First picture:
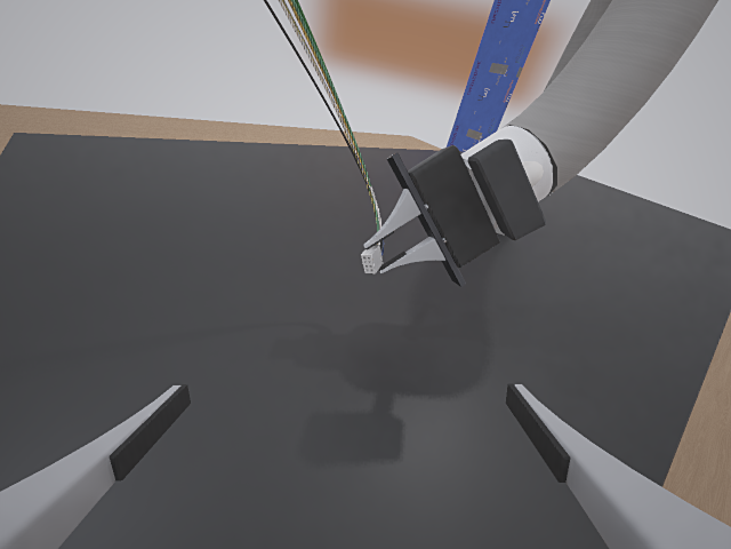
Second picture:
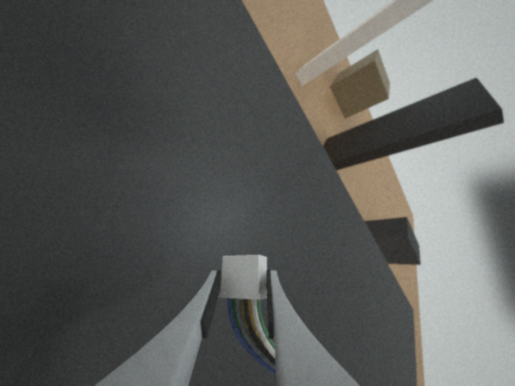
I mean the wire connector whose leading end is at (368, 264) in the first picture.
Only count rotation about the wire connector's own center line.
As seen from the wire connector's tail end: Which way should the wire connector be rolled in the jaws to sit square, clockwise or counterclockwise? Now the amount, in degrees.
clockwise, 21°
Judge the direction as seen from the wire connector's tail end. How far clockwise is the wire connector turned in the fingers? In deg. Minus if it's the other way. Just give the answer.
-21
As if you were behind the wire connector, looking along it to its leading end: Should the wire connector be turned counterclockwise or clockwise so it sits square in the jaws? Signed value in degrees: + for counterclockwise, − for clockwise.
-21
